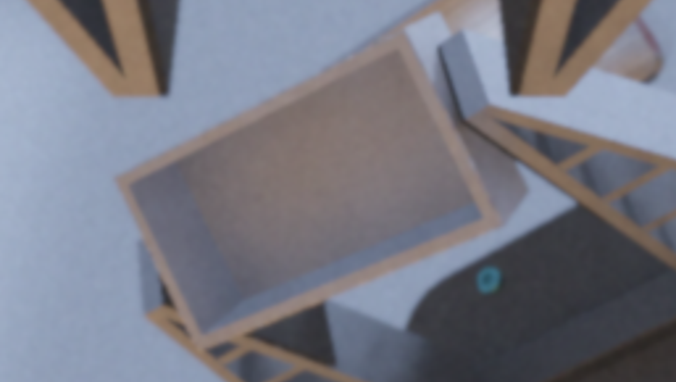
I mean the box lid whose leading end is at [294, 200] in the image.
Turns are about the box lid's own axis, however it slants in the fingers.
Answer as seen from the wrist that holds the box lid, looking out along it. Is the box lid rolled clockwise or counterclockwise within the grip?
Counterclockwise
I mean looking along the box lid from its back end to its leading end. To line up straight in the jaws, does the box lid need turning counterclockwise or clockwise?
Clockwise
